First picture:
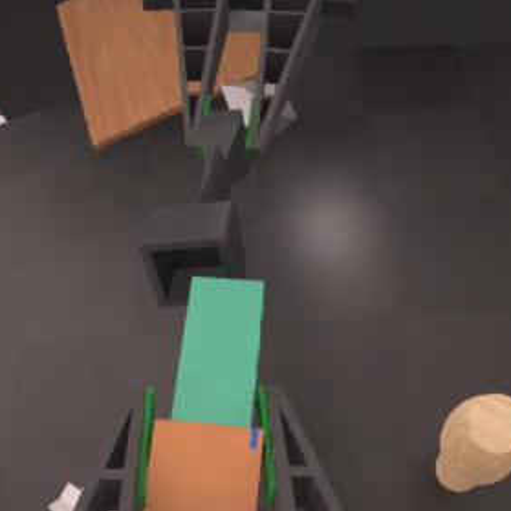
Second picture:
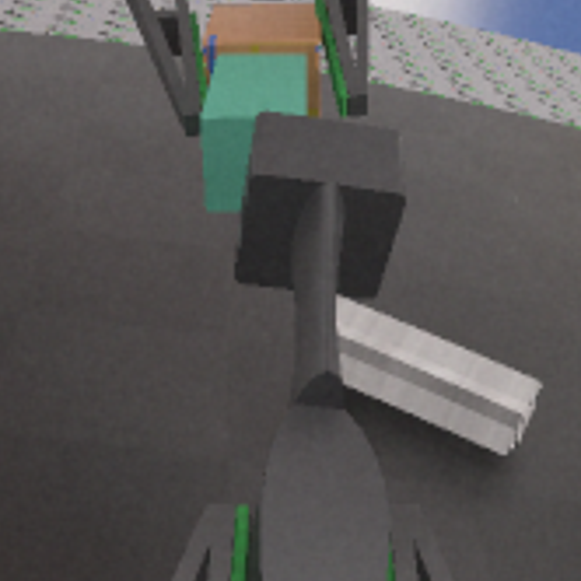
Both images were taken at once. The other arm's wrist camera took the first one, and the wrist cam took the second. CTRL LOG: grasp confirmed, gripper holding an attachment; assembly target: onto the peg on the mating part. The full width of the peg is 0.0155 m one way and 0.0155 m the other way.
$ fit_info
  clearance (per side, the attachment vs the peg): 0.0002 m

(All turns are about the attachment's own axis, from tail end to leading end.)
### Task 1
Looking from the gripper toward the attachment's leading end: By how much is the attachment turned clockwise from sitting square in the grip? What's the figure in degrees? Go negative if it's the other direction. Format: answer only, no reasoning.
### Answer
+10
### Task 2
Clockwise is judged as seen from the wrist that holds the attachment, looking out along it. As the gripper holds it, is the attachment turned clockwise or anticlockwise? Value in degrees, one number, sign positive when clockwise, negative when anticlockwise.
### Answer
+10
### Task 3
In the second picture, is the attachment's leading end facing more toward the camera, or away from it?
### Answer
away
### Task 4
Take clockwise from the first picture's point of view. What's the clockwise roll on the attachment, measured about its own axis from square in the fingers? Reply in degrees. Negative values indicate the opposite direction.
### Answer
-10
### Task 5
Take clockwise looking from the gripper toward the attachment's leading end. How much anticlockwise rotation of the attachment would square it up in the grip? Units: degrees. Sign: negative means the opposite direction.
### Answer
+10
